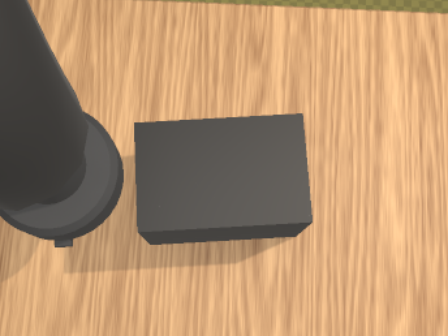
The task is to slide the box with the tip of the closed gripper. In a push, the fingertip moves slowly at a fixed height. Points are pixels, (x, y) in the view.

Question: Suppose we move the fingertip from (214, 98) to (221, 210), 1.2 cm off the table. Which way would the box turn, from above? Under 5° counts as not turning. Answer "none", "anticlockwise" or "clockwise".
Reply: none
